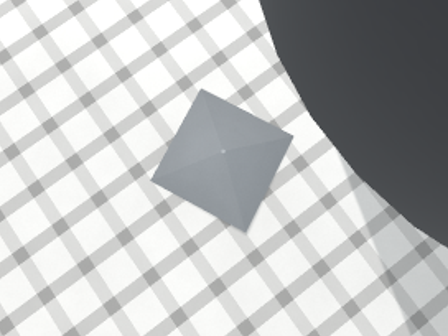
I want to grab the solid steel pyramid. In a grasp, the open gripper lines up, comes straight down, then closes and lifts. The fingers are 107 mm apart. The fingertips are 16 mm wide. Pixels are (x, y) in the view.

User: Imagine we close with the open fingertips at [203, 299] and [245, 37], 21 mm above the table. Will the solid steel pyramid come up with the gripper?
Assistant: No
